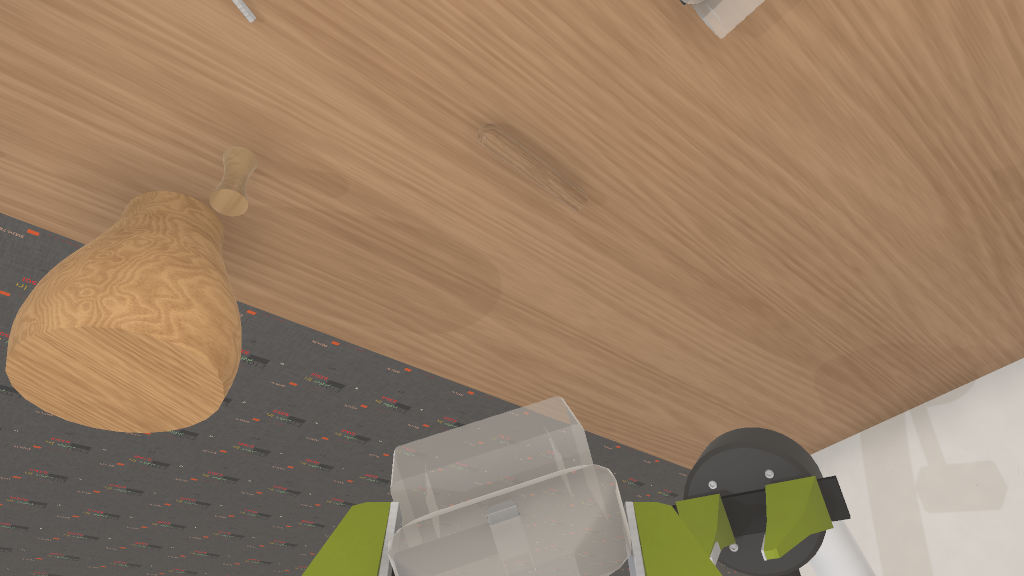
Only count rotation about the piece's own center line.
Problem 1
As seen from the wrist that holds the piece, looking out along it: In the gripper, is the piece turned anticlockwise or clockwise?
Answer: anticlockwise

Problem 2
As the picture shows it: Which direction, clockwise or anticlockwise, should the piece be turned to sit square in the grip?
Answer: clockwise

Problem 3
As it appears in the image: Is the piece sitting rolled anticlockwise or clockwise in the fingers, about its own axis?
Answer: anticlockwise
